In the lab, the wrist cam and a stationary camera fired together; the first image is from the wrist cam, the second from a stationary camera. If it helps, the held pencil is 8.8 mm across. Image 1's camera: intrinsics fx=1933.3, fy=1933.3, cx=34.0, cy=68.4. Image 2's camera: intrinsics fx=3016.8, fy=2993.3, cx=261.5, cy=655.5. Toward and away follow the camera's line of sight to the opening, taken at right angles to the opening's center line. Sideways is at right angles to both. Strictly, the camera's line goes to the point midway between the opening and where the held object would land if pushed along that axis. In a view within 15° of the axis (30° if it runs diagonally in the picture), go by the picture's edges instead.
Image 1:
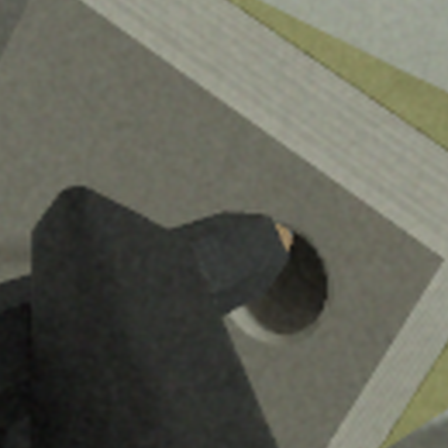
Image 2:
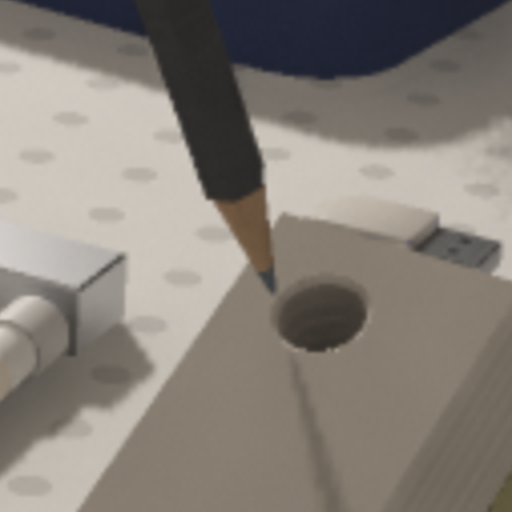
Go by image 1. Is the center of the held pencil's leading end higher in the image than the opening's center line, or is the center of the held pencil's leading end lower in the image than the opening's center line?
higher
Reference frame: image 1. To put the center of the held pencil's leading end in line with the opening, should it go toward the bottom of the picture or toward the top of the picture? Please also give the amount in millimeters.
down, 4 mm
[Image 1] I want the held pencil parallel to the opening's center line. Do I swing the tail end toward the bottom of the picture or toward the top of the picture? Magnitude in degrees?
0°
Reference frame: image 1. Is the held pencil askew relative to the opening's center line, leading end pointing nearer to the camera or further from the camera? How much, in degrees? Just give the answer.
further, 13°
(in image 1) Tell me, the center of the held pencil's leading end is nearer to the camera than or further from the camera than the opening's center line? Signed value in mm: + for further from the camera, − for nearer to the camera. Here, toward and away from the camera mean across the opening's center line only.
-5
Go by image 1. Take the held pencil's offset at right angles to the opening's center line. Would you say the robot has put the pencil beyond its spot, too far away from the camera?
No
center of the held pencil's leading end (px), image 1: (288, 234)
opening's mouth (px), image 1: (273, 282)
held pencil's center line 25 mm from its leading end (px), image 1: (226, 260)
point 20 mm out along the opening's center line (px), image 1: (187, 325)
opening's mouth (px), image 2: (320, 313)
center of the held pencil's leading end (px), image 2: (273, 292)
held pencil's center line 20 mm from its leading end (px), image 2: (231, 170)
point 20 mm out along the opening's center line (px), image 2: (297, 208)
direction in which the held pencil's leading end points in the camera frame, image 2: [0.27, 0.69, 0.67]
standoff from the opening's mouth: 2 mm
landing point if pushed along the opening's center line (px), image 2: (275, 303)
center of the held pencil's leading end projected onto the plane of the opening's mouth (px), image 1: (297, 230)
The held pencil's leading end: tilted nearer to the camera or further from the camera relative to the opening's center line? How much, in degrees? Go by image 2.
nearer, 12°
